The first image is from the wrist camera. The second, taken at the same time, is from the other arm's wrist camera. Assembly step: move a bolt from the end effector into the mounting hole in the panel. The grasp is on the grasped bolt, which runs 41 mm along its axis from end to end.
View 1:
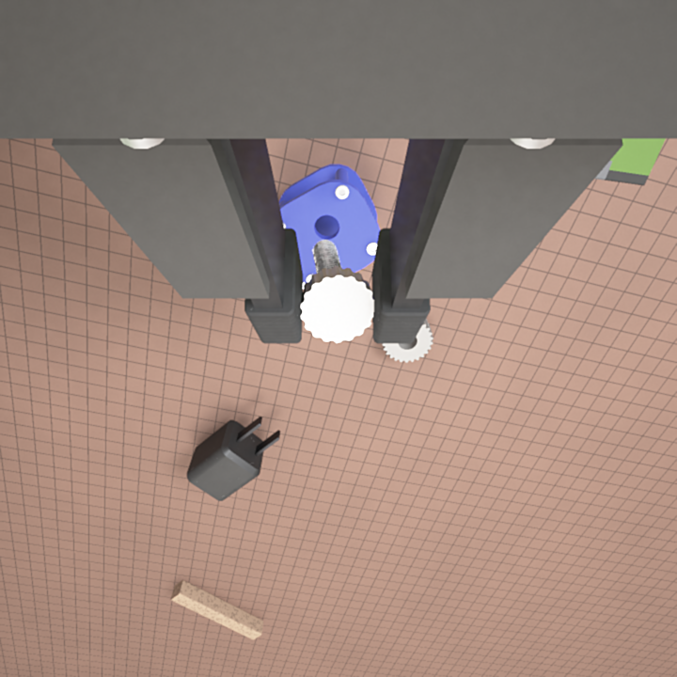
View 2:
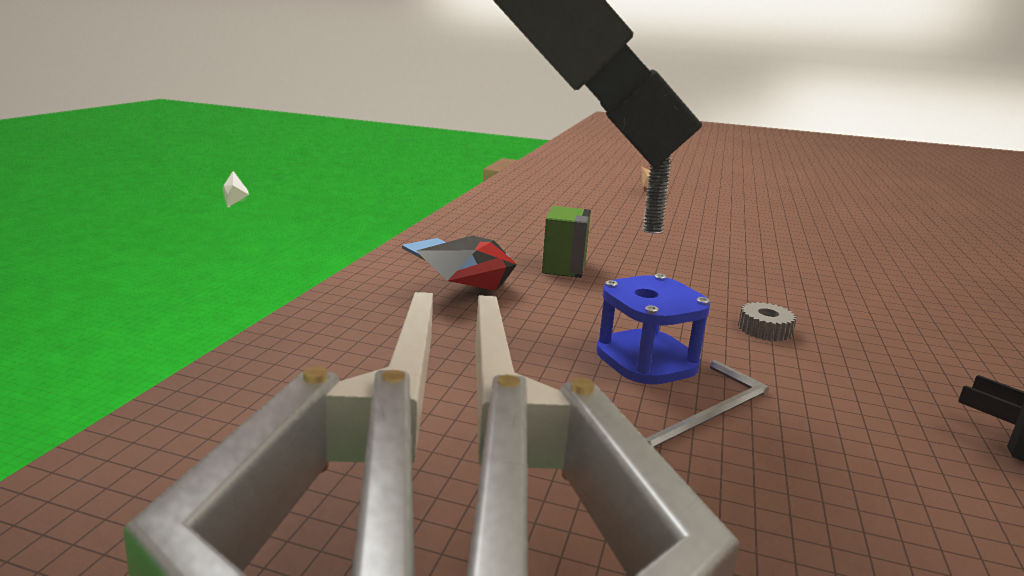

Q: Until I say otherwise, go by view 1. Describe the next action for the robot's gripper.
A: Swing the bolt's rear end 6 degrees to the left, pivoting on its tip. Shift the bolt 0.9 mm further from the camera. Then push it straight in.
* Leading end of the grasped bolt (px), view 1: (324, 250)
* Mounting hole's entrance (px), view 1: (326, 227)
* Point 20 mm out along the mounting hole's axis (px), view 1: (325, 247)
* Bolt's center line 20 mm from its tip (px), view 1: (330, 276)
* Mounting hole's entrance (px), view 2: (646, 293)
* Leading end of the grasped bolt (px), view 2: (652, 231)
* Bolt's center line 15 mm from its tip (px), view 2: (657, 191)
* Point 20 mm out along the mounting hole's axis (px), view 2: (653, 244)
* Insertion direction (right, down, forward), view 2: [-0.05, 0.92, 0.38]
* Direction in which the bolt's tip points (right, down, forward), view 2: [-0.05, 0.96, 0.27]
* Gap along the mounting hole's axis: 25.1 mm
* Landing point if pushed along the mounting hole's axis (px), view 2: (644, 293)
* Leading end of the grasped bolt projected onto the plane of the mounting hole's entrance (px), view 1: (326, 225)
